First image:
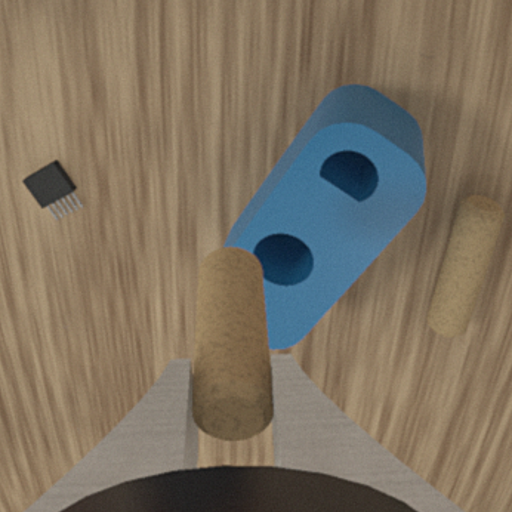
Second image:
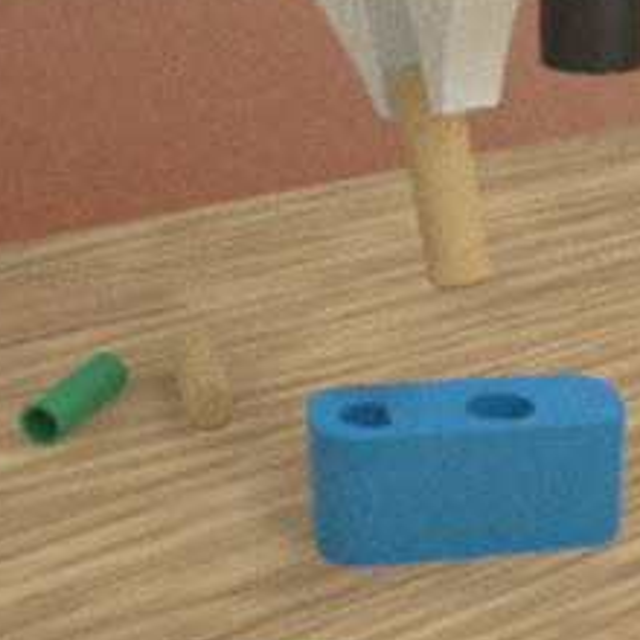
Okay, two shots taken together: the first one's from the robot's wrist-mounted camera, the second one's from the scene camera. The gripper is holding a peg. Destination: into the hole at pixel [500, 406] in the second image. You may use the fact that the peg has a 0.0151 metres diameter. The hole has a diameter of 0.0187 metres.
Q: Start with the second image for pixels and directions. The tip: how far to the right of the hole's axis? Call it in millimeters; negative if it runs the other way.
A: -10.2

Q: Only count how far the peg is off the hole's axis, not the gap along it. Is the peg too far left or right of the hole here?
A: left

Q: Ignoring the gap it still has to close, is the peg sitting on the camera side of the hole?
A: Yes

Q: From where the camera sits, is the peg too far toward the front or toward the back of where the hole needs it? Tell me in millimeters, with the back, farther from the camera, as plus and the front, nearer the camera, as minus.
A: -19.2 mm

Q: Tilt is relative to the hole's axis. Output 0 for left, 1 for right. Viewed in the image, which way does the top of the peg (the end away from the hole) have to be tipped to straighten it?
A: 1

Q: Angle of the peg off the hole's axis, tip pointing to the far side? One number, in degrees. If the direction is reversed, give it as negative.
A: -8
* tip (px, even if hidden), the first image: [230, 269]
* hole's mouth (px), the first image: [283, 260]
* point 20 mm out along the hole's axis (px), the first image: [272, 297]
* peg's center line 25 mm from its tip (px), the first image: [231, 331]
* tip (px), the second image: [460, 285]
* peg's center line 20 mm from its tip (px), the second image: [447, 203]
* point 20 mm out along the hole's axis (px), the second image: [501, 335]
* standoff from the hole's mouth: 39.8 mm
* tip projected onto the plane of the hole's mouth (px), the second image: [460, 435]
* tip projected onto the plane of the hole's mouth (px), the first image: [259, 197]

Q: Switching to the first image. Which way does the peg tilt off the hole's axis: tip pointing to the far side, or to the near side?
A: far side
